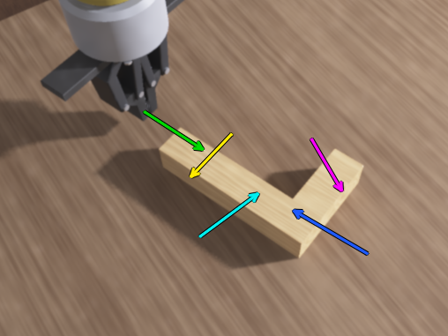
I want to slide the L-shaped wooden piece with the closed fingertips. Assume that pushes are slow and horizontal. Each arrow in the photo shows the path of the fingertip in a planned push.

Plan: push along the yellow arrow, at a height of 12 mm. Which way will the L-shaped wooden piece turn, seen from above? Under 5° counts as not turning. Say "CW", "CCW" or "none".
CCW
